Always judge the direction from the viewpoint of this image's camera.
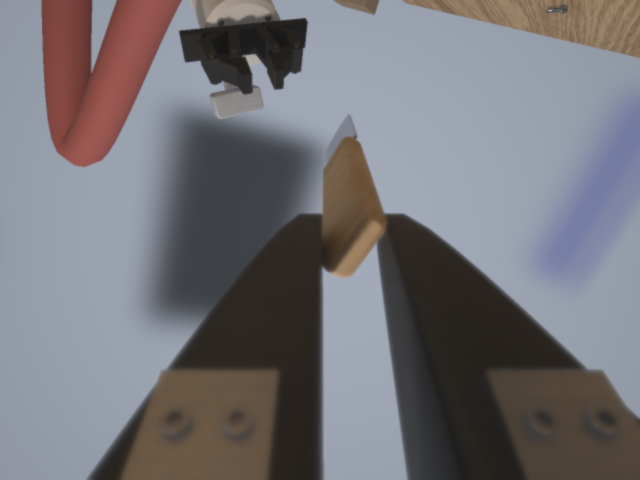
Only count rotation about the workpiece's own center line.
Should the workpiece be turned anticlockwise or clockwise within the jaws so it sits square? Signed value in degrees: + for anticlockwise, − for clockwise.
31

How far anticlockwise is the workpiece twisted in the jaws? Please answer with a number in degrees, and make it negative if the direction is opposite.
-31
